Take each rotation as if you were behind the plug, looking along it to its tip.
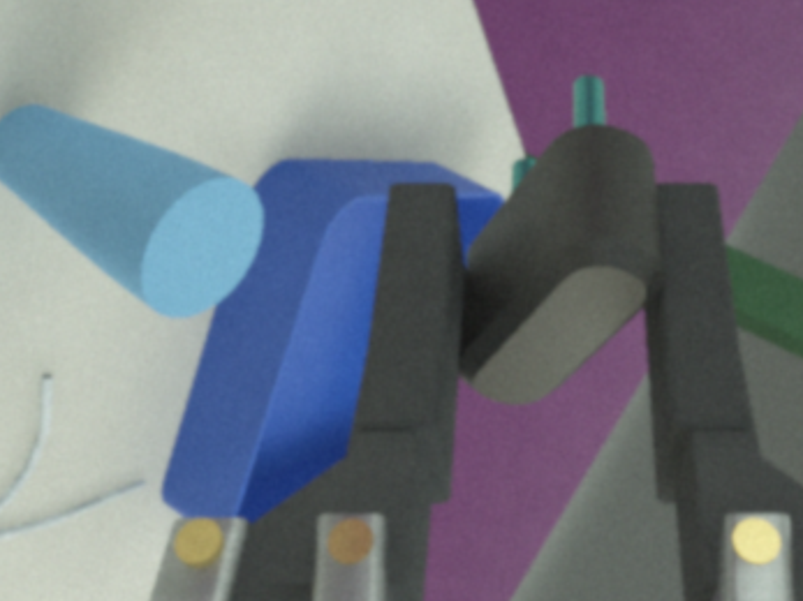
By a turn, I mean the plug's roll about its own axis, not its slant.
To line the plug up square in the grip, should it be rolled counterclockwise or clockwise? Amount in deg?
30° counterclockwise
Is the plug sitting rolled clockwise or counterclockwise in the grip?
Clockwise
